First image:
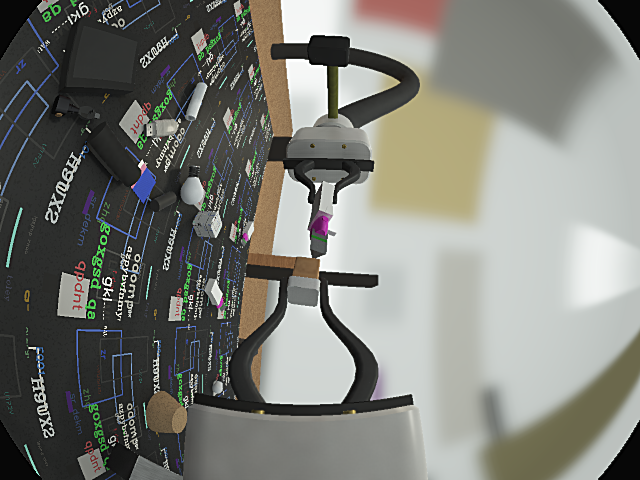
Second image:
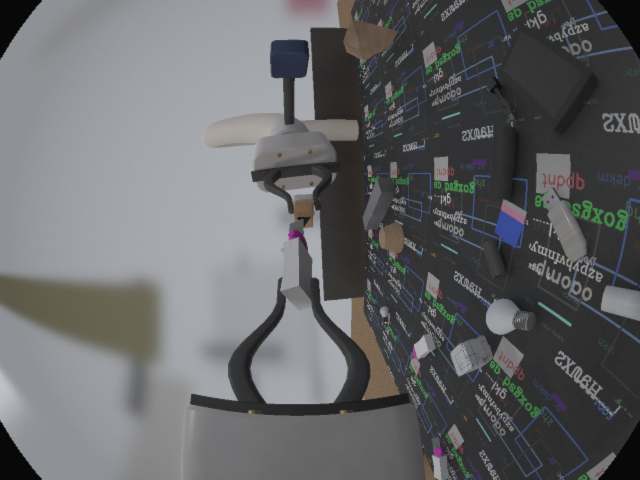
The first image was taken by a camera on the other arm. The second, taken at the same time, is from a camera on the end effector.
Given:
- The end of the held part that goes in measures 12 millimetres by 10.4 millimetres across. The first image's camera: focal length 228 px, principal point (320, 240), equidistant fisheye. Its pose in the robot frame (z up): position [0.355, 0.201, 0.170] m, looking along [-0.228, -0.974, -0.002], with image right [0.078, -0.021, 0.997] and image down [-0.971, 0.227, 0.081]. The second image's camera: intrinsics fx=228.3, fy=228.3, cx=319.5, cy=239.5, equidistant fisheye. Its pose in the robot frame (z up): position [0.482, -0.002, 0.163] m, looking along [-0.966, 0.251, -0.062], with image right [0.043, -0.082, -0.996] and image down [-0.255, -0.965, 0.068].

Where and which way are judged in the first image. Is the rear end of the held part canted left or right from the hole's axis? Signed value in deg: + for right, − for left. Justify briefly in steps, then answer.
Tip at (316, 254)
50 mm back along its center line: (321, 206)
If it were straight, that would be at (322, 209)
The difference has a component of 1.4 px left
At about 1.22 px/mm, that's 1.4 / 1.22 = 1.1 mm
Its rear end leans asin(1.1 / 50) = 1° that way, so its tip points right
Answer: -1
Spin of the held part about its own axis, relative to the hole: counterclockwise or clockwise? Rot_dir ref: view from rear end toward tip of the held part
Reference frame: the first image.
counterclockwise
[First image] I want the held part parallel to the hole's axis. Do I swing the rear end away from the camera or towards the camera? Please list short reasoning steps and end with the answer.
Tip at (316, 254)
50 mm back along its center line: (321, 206)
If it were straight, that would be at (322, 209)
The difference has a component of 2.5 px towards the camera
At about 0.98 px/mm, that's 2.5 / 0.98 = 2.6 mm
Its rear end leans asin(2.6 / 50) = 3° that way, so its tip points away from the camera
Answer: away
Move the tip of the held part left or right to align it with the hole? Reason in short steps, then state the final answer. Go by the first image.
Tip at (316, 254), hole at (308, 265)
Gap along the axis ≈ 8.0 mm
Pushed straight in, it lands at (314, 263)
Its miss has a component of 6.2 px right
Scale that way ≈ 1.56 px/mm
Offset = 6.2 / 1.56 = 4.0 mm
Answer: left
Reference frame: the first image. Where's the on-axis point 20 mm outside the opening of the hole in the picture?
(311, 244)
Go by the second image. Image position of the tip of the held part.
(298, 224)
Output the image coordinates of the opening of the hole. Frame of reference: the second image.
(303, 220)
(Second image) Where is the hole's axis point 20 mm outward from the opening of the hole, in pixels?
(303, 237)
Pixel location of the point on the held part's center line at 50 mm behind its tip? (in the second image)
(298, 272)
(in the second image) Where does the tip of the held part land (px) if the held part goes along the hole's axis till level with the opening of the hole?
(298, 217)
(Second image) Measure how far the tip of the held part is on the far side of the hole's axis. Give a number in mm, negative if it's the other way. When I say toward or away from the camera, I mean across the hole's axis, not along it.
-2.5
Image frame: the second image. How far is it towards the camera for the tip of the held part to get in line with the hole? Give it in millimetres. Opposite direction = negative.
-2.5
